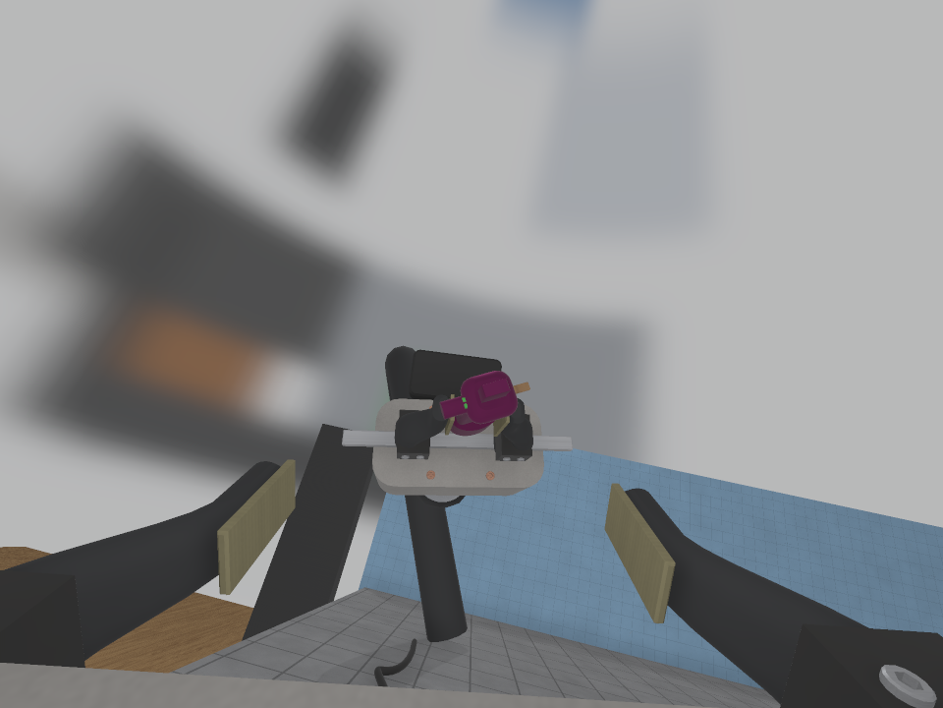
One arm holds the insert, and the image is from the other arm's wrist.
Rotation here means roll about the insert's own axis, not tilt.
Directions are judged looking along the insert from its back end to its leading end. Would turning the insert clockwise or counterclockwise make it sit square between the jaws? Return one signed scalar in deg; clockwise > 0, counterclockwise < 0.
-18
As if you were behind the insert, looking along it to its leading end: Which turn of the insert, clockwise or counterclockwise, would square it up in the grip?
Counterclockwise
